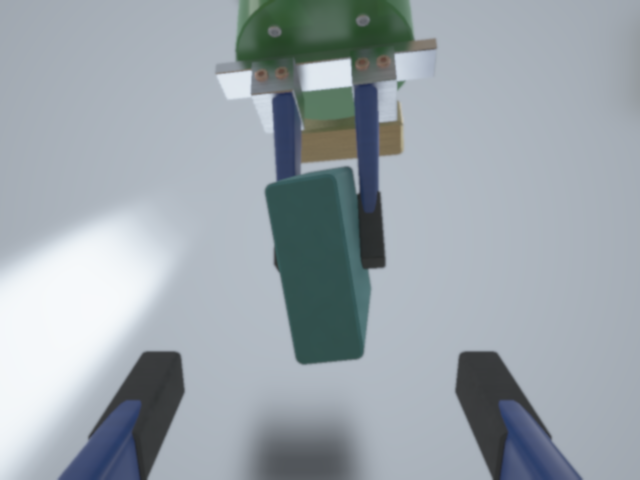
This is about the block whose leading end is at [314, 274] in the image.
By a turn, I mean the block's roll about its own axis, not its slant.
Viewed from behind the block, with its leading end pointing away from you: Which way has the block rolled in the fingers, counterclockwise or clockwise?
Clockwise
